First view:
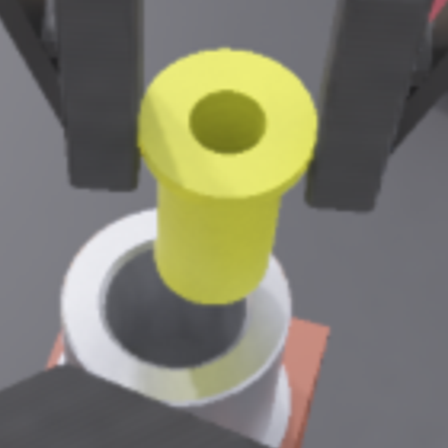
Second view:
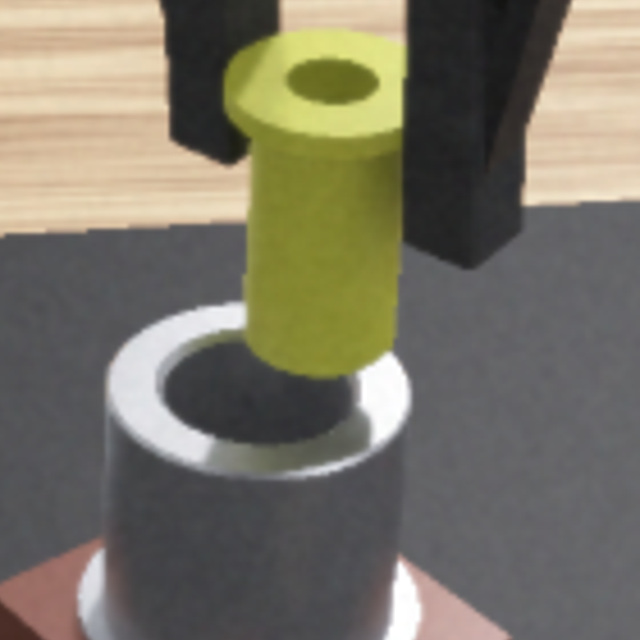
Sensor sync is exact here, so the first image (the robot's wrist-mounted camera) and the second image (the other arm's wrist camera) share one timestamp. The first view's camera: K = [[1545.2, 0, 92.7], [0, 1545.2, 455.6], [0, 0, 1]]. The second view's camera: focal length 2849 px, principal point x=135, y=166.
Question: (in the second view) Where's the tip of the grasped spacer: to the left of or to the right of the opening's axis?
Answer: right
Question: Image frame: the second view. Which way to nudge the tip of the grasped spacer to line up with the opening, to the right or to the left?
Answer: left
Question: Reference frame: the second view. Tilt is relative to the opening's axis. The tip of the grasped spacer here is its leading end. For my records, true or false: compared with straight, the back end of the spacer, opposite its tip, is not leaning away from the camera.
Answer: True
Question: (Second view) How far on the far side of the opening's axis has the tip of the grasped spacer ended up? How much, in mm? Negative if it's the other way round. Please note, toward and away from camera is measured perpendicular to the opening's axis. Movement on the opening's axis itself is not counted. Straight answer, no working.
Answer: +0.6
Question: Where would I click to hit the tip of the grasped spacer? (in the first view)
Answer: x=212, y=254
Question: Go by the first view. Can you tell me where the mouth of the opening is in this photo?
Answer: x=175, y=301
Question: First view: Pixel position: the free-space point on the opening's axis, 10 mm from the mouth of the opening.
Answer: x=178, y=251
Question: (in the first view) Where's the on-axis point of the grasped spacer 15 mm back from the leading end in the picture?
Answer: x=221, y=174
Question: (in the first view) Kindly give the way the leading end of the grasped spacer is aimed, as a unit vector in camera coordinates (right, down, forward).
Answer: [0.01, 0.40, 0.92]
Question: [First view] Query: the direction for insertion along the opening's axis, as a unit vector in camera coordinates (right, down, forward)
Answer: [0.02, 0.43, 0.90]
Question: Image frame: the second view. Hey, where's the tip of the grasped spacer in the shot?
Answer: x=319, y=332
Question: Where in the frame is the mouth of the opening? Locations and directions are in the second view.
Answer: x=258, y=384
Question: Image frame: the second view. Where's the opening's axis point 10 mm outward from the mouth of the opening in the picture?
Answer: x=262, y=281
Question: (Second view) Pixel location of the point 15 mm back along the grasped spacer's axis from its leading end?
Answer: x=327, y=175
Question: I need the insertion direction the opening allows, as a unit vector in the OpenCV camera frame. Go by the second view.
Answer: [-0.02, 0.87, 0.50]
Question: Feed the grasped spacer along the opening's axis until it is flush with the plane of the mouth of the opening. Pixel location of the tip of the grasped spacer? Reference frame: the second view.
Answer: x=316, y=383
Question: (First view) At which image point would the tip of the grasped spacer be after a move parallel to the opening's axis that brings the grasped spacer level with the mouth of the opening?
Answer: x=210, y=279
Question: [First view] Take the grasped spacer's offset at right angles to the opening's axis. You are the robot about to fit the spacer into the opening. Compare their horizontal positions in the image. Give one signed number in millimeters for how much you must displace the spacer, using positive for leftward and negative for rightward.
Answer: +3.6 mm
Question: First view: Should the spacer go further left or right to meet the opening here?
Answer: left
